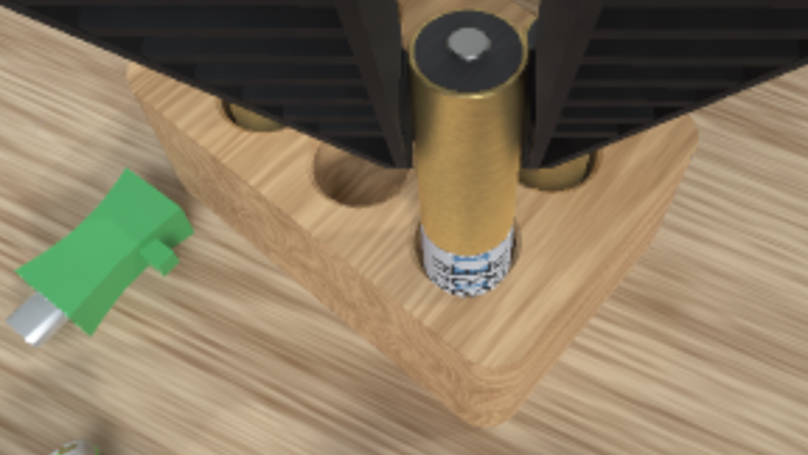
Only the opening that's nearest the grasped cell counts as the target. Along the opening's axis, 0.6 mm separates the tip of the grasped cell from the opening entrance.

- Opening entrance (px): x=464, y=238
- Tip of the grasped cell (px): x=466, y=258
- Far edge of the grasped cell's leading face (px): x=468, y=222
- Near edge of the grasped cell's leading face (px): x=465, y=297
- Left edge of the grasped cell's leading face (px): x=423, y=257
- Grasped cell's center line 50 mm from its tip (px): x=468, y=49
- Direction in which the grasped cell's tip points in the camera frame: [0.01, 0.54, 0.84]
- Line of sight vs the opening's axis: 27°
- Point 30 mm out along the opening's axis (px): x=468, y=141
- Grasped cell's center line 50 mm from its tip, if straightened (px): x=475, y=73
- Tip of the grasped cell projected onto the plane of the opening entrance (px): x=466, y=260

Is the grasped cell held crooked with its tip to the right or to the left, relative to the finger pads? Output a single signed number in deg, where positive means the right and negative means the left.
0

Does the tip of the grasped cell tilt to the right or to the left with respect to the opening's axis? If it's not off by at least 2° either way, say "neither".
neither

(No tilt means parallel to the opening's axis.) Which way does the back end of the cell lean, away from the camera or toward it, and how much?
Away from the camera, 4 degrees.

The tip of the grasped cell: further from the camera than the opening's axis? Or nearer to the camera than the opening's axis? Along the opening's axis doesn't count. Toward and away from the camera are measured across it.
Nearer

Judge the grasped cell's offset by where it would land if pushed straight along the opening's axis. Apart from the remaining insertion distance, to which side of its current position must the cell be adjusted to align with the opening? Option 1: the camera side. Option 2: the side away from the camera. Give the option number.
2
